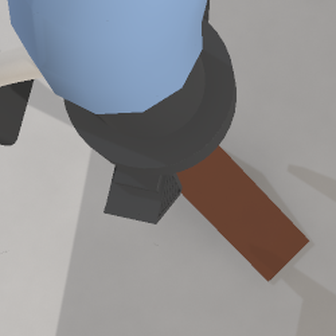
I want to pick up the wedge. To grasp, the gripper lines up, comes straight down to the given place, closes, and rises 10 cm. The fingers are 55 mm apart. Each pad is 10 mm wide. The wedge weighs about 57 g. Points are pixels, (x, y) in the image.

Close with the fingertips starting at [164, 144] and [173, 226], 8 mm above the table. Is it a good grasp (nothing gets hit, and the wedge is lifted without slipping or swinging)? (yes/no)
no
